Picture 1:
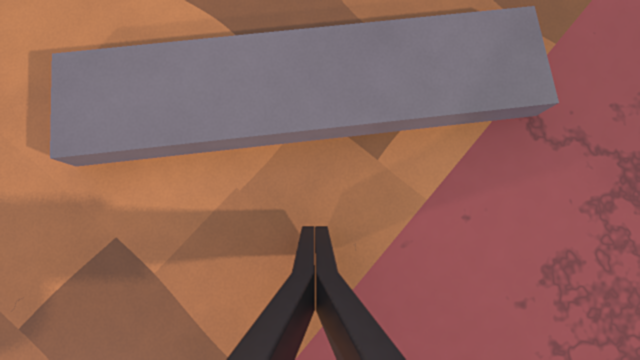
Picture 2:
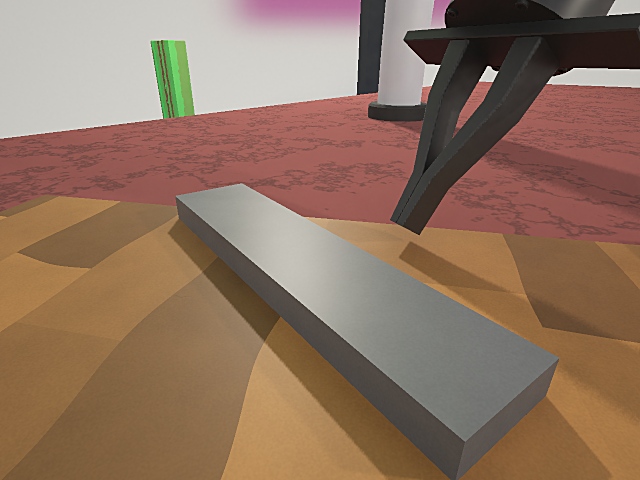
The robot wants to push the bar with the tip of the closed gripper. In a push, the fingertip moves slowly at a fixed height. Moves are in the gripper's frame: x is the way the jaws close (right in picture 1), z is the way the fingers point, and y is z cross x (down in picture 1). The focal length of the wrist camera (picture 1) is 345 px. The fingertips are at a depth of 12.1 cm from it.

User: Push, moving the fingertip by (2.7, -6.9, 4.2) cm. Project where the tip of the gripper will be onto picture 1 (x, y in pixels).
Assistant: (383, 34)

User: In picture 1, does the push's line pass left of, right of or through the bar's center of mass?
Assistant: Right of it

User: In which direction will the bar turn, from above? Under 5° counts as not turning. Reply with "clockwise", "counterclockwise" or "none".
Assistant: counterclockwise

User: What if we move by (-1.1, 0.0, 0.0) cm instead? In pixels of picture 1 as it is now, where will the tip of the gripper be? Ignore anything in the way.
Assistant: (282, 244)

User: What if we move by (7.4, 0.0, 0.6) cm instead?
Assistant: (516, 234)
